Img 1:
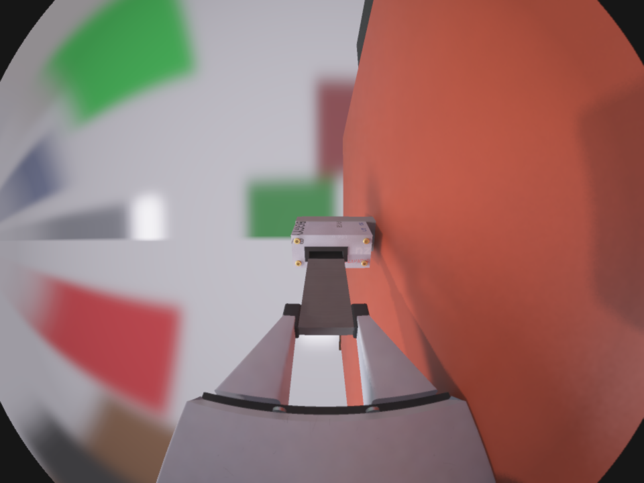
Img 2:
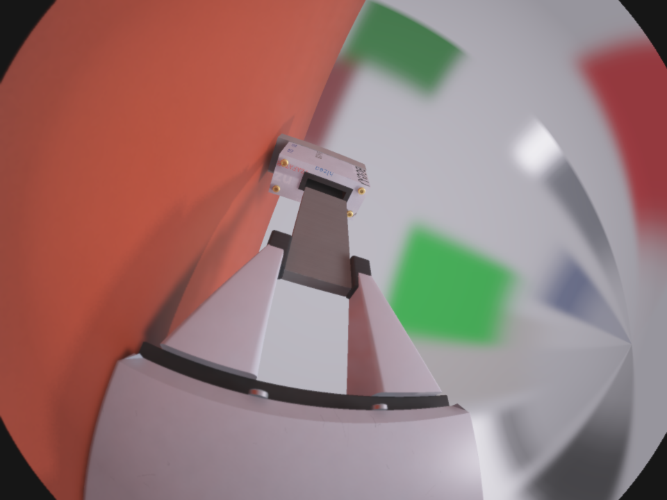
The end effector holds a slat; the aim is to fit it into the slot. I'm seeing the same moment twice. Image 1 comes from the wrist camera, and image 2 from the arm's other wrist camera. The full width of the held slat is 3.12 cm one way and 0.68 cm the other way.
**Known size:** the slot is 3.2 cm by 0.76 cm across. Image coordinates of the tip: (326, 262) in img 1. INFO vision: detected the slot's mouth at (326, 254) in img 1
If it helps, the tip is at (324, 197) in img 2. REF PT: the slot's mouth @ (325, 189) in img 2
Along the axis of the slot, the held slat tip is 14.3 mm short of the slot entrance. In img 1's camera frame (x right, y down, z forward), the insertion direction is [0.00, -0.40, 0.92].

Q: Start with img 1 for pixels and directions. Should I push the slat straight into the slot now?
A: Yes. It's lined up and straight, so guide it straight in.
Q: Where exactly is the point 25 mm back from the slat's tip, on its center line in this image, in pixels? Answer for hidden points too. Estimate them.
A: (326, 277)
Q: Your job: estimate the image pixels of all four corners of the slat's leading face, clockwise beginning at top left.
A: (308, 258), (344, 258), (343, 265), (308, 265)
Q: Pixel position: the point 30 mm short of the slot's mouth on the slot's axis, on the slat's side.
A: (326, 271)
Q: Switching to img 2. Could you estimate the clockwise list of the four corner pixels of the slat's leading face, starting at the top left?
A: (305, 186), (346, 201), (342, 208), (302, 194)
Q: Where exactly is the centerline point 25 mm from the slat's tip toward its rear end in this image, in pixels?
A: (322, 215)
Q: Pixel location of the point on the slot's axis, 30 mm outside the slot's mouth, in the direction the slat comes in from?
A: (323, 208)
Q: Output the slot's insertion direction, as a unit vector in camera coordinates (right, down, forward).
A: [0.00, -0.64, 0.77]
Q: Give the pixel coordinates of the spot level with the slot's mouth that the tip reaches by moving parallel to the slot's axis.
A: (325, 189)
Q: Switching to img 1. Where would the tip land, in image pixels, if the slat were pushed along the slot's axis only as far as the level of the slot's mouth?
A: (326, 254)
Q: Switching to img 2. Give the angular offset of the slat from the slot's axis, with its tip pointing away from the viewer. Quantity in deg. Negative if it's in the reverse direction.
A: 0
